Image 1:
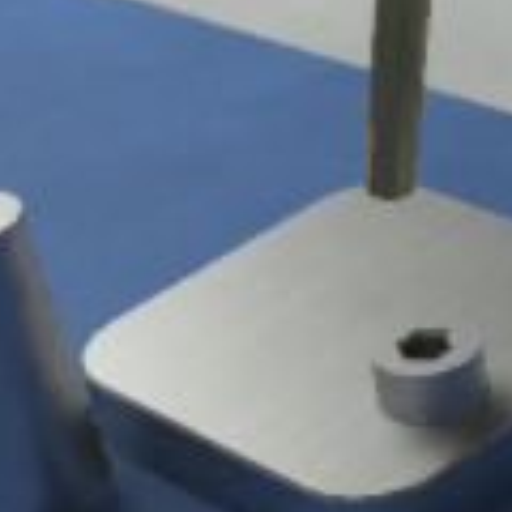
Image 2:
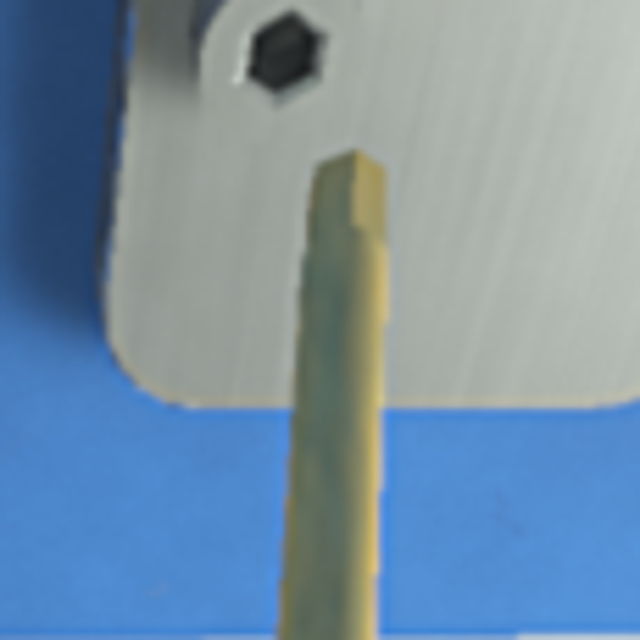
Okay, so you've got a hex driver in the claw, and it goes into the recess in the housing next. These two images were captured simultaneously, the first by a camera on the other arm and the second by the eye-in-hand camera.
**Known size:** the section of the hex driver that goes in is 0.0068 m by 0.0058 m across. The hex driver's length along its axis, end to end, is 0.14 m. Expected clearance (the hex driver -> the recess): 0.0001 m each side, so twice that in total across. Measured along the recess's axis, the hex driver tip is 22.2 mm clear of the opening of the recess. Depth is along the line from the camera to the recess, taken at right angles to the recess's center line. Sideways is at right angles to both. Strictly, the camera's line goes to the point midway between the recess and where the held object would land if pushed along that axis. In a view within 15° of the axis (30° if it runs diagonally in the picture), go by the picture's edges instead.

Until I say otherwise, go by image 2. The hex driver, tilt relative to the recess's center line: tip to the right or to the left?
Right

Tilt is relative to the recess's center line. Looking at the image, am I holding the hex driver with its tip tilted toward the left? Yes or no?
No

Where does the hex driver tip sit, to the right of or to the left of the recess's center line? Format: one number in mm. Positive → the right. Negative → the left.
2

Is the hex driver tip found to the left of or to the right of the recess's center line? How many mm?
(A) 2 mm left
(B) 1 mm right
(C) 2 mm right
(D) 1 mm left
C

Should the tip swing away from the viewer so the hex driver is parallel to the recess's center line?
Yes

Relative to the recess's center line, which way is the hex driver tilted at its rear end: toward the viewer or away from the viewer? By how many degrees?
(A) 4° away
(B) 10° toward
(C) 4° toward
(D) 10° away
A
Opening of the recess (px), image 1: (426, 344)
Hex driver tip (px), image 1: (387, 190)
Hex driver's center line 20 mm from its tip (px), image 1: (399, 44)
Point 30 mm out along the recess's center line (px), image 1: (394, 140)
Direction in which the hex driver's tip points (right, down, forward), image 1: [-0.07, 0.82, 0.57]
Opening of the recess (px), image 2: (282, 59)
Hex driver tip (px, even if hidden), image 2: (347, 182)
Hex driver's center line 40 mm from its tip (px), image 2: (329, 539)
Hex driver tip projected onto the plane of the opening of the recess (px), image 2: (311, 57)
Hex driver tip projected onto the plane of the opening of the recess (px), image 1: (411, 339)
